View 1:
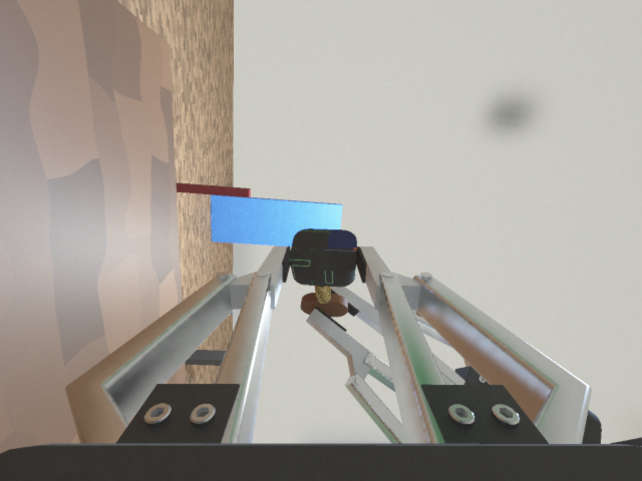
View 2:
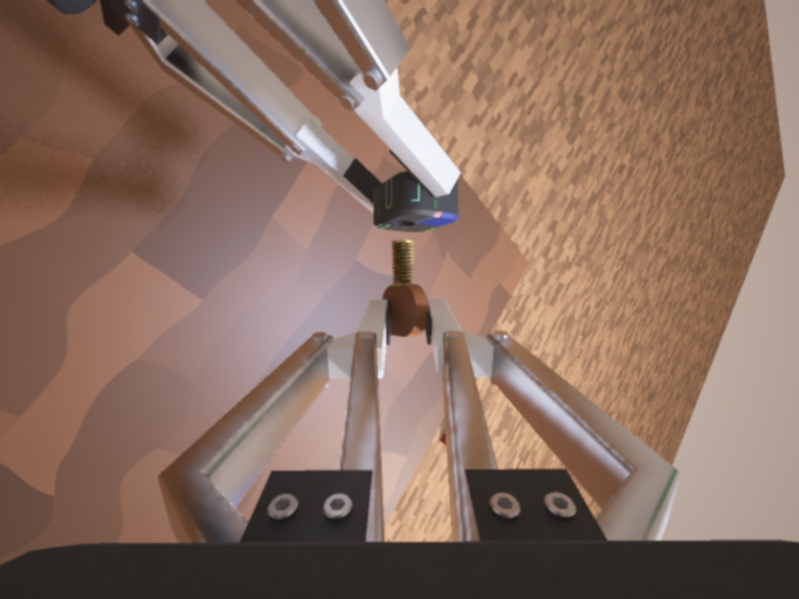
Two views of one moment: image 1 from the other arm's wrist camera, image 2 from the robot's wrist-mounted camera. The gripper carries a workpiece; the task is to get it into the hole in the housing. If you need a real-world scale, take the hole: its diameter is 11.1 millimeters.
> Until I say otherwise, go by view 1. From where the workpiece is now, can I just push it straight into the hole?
Yes. It's lined up and straight, so guide it straight in.
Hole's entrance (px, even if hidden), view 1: (321, 273)
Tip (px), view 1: (322, 280)
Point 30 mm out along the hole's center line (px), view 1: (323, 299)
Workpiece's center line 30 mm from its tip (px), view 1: (324, 305)
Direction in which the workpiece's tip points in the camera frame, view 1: [-0.05, -0.65, -0.75]
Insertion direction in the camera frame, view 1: [-0.05, -0.66, -0.75]
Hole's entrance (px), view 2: (402, 223)
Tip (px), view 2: (402, 241)
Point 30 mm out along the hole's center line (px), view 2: (402, 292)
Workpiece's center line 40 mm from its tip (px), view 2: (403, 333)
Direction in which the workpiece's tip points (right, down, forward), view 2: [-0.01, -1.00, 0.01]
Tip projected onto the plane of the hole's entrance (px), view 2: (402, 223)
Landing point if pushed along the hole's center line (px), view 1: (321, 273)
